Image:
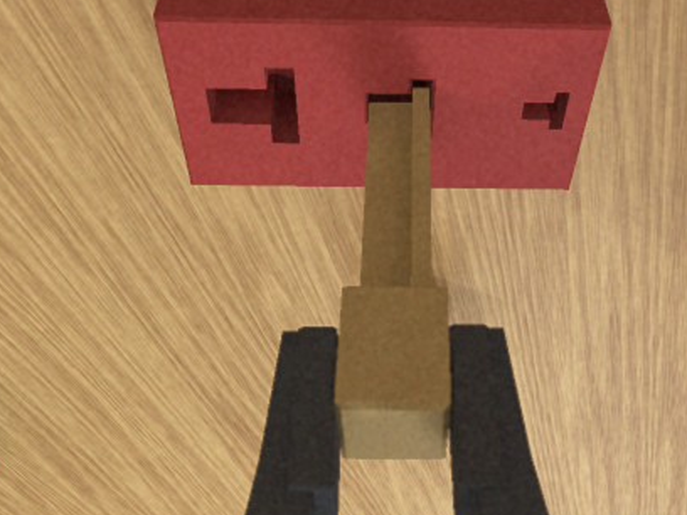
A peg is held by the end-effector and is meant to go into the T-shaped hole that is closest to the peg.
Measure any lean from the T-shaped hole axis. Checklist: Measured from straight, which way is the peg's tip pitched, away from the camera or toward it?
The tip is pitched 2° toward the camera.

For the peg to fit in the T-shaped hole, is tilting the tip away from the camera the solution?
Yes

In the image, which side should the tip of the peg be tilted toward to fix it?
Left

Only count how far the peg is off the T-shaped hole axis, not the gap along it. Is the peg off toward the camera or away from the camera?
away from the camera

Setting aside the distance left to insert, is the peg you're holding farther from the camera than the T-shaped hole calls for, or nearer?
Farther

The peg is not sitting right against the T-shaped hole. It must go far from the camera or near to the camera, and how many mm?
Near to the camera, by 0.8 mm.
